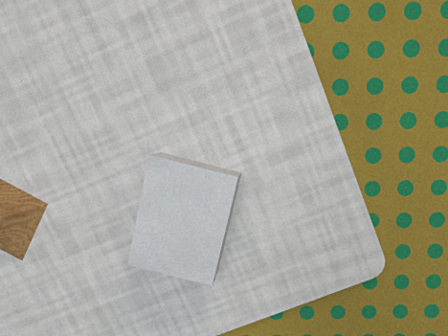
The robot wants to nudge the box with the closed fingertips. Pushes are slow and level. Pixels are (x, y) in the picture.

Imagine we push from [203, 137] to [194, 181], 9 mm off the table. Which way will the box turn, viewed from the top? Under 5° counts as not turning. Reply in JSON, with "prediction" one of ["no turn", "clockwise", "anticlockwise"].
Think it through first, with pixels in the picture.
In the picture, it goes mostly down.
The center of mass is at [186, 217].
The push's line passes through the center of mass.
Pushing down, through the center of mass, slides it with almost no turn.
Answer: {"prediction": "no turn"}
